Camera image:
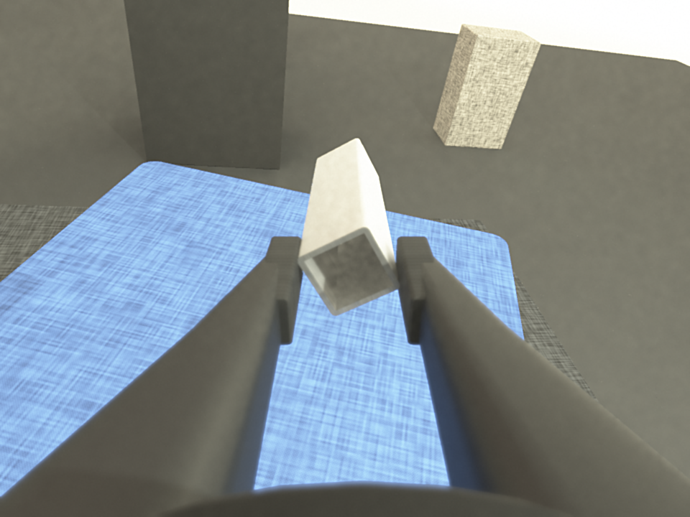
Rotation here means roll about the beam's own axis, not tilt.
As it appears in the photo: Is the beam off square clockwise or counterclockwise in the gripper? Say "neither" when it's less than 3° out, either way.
counterclockwise
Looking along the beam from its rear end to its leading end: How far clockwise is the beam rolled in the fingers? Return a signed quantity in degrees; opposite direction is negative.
-28
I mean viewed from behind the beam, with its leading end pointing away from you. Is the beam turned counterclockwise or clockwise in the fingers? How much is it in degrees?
28° counterclockwise
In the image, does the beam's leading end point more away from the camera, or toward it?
away
